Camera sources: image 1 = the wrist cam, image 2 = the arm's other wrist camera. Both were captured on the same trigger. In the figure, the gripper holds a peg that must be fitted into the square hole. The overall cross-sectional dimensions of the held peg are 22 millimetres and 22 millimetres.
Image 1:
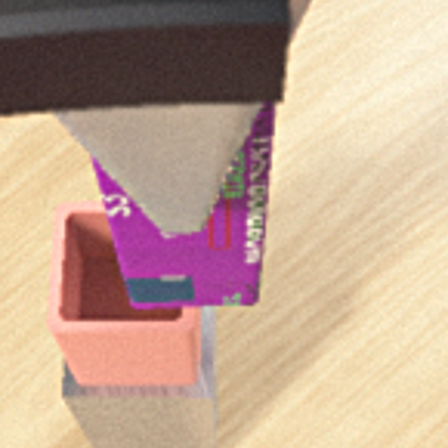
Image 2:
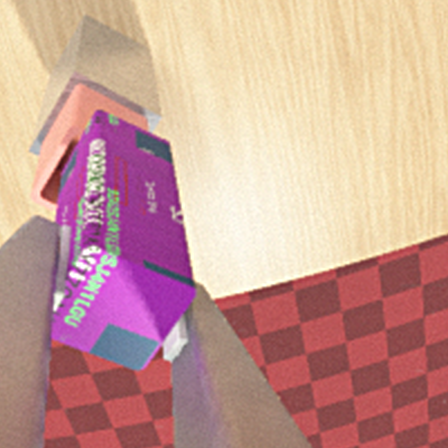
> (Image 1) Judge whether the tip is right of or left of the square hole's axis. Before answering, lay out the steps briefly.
Tip at x=193, y=248, square hole at x=122, y=264
Gap along the axis ≈ 8.5 mm
Pushed straight in, it lands at x=195, y=267
Its miss has a component of 70.8 px right
Scale that way ≈ 5.55 px/mm
Offset = 70.8 / 5.55 = 12.8 mm
So: Right
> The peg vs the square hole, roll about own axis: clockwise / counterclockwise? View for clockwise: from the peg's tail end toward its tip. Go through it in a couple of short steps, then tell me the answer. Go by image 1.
Across its tip, its midline runs from x=129, y=251 to x=257, y=247
Matched to the square hole, that would run from x=129, y=248 to x=257, y=249
So it's rolled about 2° counterclockwise
So: Counterclockwise
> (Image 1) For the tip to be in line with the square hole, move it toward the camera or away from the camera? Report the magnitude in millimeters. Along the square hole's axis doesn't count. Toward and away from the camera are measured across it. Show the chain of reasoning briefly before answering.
Image 1: tip at x=193, y=248, square hole at x=122, y=264
Image 2: tip at x=115, y=160, square hole at x=91, y=183
Let g be the gap along the axis, d the offset away from image 1's camera, and s the offset to the right in image 1
s ≈ 12.8 mm
In image 1 it looks -0.3 mm out along the axis: 0.4 g + 0.91 d - 0.08 s = -0.3
In image 2 it looks -6.6 mm out along the axis: 0.45 g - 0.22 d - 0.86 s = -6.6
Solving: g = 8.4 mm, d = -2.9 mm
So: Away, 2.9 mm
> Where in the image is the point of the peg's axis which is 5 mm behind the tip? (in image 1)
x=192, y=237
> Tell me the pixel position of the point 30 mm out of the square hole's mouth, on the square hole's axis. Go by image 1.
x=103, y=191
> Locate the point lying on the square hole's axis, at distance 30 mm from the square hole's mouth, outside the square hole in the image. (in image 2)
x=87, y=238
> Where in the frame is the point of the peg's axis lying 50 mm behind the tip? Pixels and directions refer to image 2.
x=116, y=264
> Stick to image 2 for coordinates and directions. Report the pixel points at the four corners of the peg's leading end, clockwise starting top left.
x=96, y=107, x=172, y=142, x=133, y=209, x=60, y=176
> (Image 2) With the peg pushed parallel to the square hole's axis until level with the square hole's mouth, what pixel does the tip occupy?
x=115, y=147
